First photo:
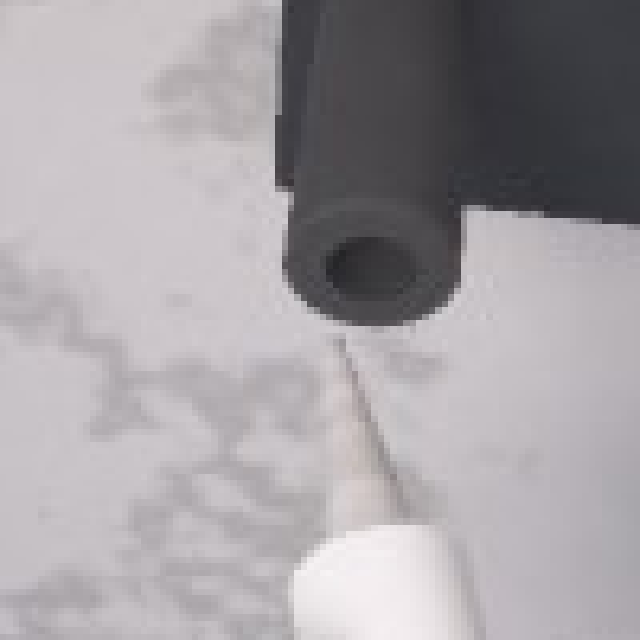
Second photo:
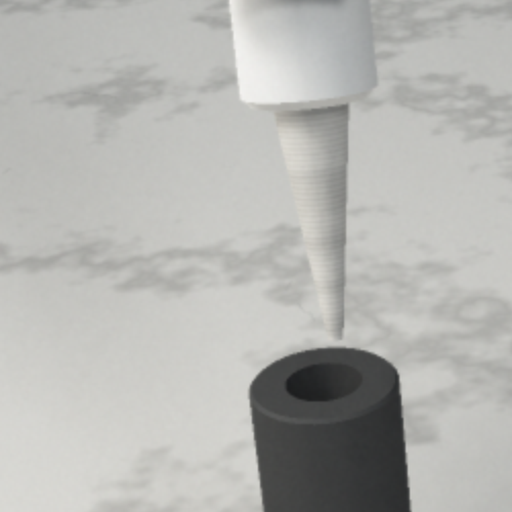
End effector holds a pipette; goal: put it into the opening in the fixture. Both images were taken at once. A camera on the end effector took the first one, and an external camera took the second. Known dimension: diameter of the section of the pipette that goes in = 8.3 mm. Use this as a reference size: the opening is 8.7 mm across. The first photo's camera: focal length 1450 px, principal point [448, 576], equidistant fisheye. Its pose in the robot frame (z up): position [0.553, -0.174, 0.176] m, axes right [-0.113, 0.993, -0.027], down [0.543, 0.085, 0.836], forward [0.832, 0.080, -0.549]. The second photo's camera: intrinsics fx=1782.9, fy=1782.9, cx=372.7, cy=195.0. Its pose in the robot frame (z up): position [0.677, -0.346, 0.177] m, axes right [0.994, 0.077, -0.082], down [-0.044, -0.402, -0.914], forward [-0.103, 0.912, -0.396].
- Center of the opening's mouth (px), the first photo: [371, 269]
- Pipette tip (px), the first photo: [332, 337]
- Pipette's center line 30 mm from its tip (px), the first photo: [386, 607]
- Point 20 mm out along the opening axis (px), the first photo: [357, 434]
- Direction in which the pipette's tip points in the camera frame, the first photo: [-0.19, -0.81, 0.55]
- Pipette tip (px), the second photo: [335, 338]
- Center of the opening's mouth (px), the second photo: [323, 381]
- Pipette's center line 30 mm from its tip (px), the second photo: [306, 65]
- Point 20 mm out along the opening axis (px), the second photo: [306, 219]
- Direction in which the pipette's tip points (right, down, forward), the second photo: [0.10, 0.98, 0.19]
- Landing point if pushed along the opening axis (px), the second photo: [341, 395]
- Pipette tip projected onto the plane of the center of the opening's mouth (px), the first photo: [337, 283]

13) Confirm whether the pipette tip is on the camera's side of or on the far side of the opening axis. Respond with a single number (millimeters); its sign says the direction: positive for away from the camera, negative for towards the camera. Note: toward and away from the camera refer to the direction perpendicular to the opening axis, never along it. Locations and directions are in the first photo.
2.3

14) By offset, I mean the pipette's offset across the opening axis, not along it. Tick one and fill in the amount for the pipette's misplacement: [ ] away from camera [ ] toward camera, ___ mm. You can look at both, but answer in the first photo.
Away from camera, 2.3 mm

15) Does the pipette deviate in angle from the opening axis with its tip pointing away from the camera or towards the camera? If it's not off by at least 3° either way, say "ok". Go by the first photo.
ok

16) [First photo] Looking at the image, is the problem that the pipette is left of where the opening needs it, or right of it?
It's left of it.

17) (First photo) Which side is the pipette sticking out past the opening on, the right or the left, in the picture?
left

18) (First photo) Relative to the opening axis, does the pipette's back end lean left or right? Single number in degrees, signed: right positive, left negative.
12
